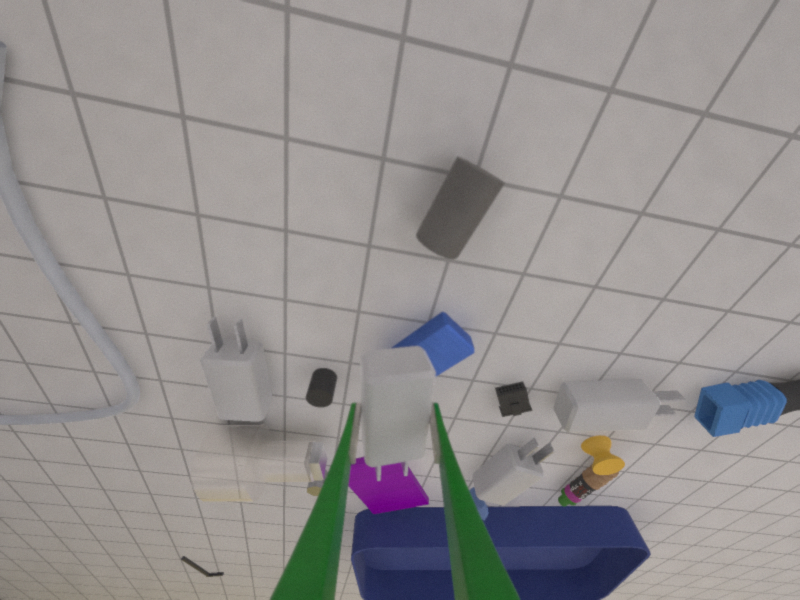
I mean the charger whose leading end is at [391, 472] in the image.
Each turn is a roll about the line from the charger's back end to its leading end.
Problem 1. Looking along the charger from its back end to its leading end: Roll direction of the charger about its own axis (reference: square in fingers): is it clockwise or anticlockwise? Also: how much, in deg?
anticlockwise, 12.3 degrees
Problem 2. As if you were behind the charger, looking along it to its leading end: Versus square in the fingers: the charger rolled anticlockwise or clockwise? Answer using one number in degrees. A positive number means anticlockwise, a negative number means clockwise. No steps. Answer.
12.3
